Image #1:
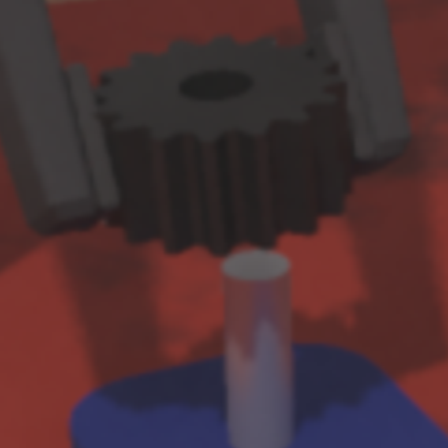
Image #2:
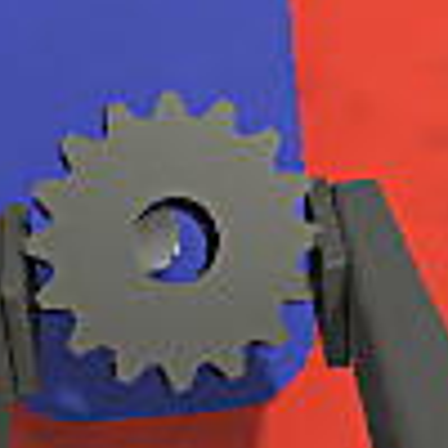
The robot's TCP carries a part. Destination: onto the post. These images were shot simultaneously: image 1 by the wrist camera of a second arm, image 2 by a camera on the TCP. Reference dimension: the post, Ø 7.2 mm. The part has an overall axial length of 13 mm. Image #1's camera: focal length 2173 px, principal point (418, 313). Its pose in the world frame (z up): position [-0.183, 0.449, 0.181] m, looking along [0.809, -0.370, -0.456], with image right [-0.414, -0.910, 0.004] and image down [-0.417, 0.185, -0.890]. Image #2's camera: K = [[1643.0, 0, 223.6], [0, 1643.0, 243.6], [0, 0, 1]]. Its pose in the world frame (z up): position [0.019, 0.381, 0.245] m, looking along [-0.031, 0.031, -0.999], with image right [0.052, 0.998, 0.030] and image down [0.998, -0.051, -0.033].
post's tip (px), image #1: (256, 265)
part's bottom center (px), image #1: (227, 197)
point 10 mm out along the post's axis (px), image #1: (253, 178)
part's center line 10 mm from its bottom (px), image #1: (218, 109)
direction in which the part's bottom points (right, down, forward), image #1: [0.04, 0.86, 0.50]
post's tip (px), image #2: (143, 233)
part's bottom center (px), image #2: (167, 249)
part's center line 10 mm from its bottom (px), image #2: (173, 242)
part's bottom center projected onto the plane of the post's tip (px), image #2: (167, 251)
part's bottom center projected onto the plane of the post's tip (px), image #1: (229, 262)

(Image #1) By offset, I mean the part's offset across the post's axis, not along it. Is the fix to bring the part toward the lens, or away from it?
Toward the lens, 1 mm.

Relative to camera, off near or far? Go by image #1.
Far

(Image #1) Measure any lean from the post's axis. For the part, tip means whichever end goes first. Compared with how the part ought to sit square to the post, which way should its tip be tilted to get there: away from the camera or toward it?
Toward it

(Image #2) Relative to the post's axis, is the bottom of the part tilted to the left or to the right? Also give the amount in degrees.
left, 3.7°

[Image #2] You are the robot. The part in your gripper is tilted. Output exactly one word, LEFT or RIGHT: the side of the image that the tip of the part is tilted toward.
LEFT

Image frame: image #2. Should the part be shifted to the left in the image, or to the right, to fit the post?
It should be shifted to the left.

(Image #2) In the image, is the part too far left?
No
